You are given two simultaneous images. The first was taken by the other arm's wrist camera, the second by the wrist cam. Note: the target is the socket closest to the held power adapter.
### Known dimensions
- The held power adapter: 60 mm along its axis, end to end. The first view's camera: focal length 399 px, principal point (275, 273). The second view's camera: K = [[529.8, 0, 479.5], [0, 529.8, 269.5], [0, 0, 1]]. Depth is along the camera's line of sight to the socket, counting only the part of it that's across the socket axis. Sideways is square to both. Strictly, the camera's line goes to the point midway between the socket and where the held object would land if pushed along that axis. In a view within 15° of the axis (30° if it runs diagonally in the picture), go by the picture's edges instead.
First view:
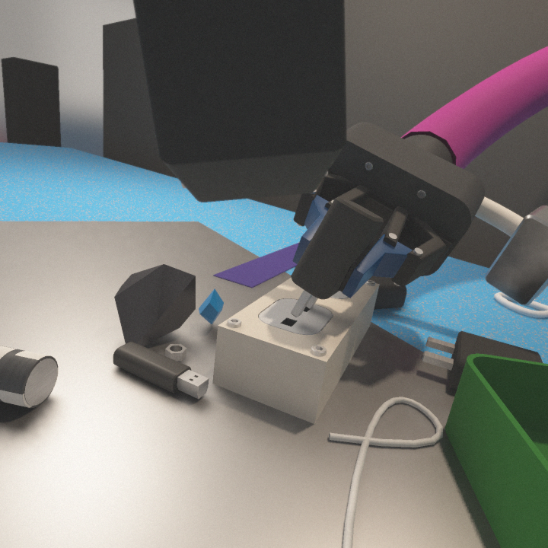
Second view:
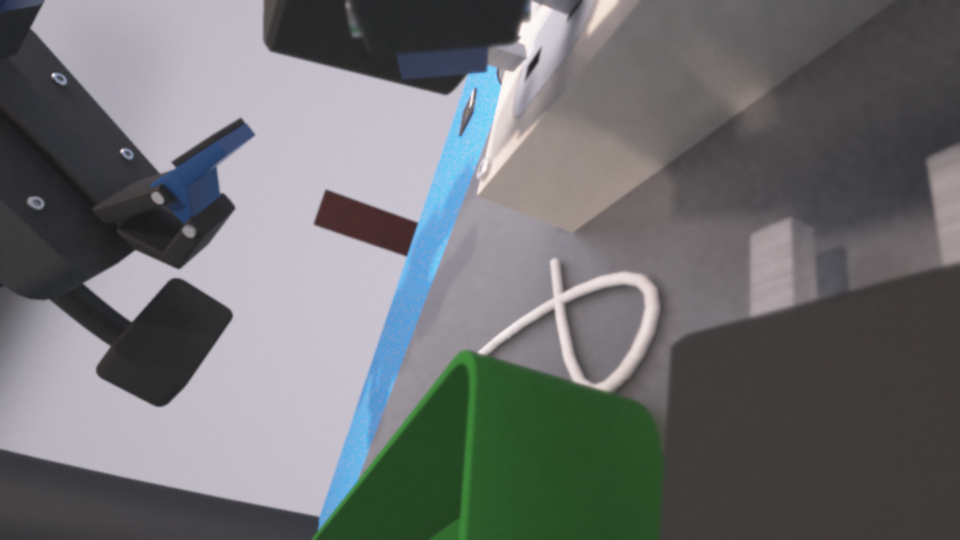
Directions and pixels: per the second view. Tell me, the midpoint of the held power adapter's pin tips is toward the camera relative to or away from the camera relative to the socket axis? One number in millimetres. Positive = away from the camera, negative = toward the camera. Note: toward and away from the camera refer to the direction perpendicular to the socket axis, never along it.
-2
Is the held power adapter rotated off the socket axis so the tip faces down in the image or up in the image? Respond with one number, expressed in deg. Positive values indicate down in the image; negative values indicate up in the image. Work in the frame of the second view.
-5
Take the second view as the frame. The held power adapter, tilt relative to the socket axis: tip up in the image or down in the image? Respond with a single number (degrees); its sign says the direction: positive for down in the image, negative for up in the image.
-5
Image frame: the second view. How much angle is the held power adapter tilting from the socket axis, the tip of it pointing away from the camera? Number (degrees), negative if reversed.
+20
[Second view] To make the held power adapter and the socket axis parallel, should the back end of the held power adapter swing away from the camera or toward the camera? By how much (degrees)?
Away, 20°
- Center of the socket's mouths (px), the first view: (296, 314)
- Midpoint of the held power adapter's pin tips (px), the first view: (302, 310)
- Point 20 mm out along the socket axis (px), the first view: (302, 278)
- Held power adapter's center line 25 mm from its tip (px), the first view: (326, 270)
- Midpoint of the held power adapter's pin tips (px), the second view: (546, 31)
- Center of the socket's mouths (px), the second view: (553, 34)
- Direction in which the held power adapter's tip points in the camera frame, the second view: [0.86, 0.06, 0.51]
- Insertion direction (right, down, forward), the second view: [0.91, 0.32, 0.27]
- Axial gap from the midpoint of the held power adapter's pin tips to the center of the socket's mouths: 3 mm
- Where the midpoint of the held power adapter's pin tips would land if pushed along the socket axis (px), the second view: (555, 35)
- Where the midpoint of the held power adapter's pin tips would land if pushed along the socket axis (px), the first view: (301, 314)
